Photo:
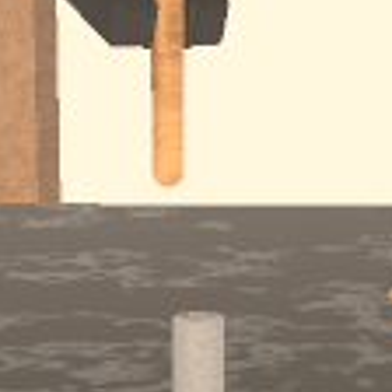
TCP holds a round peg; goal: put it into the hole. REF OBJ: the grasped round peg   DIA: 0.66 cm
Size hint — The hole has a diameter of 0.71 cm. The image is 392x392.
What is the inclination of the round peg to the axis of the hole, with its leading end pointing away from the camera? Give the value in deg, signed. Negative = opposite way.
0
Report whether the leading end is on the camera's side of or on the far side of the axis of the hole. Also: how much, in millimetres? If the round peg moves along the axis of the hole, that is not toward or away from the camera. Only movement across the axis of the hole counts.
Can't tell exactly from this view: somewhere between 14 mm to the camera's side and 2 mm to the far side. A closer look or another angle would help.
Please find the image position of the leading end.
(168, 187)
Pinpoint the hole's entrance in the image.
(198, 316)
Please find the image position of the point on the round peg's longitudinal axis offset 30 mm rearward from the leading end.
(167, 36)
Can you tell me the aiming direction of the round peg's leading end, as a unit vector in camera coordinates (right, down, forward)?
[0.02, 0.98, 0.18]
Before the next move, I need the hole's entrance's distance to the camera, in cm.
29.9 cm
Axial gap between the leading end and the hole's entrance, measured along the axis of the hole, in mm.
29 mm
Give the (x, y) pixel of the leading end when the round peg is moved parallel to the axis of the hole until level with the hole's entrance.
(169, 326)
